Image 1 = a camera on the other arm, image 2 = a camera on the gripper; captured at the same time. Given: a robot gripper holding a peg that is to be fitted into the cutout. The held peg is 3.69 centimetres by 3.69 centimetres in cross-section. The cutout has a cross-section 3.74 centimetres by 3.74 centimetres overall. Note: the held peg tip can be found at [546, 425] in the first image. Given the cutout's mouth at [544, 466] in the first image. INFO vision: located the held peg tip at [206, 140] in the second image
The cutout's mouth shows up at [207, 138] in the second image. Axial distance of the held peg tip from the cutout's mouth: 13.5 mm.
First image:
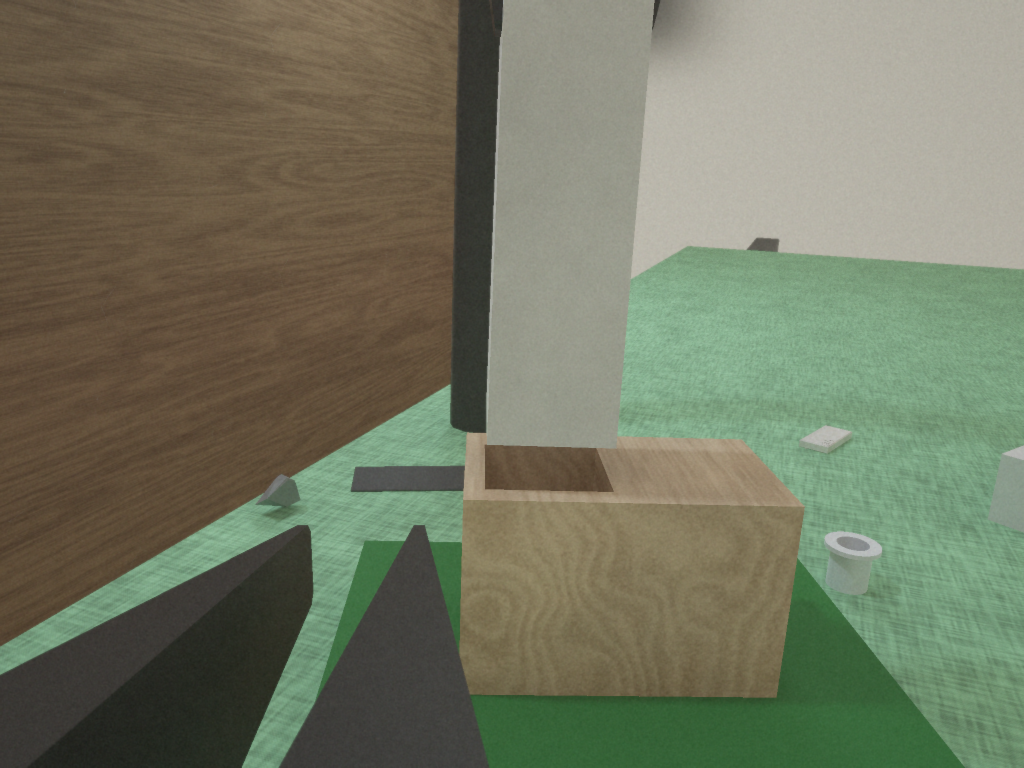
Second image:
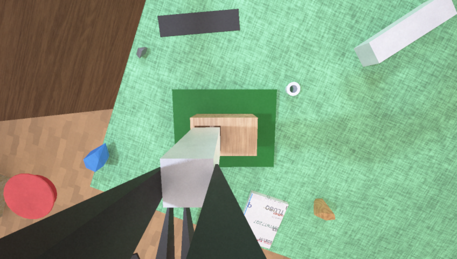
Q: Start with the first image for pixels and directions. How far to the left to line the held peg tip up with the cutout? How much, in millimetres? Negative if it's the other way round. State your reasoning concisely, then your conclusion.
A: Tip at [546, 425], cutout at [544, 466]
Gap along the axis ≈ 13.5 mm
Pushed straight in, it lands at [544, 466]
Its miss has a component of 0.4 px to the left
Scale that way ≈ 3.21 px/mm
Offset = 0.4 / 3.21 = 0.1 mm
=> -0.1
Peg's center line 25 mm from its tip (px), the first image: [551, 346]
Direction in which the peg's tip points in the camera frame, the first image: [-0.04, 0.96, 0.27]
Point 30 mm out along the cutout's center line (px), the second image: [205, 143]
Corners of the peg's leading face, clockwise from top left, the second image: [192, 127], [219, 127], [220, 153], [193, 153]
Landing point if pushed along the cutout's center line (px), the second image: [207, 138]
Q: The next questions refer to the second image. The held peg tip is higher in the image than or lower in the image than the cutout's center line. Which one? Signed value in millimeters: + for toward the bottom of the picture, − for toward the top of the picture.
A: 0.0
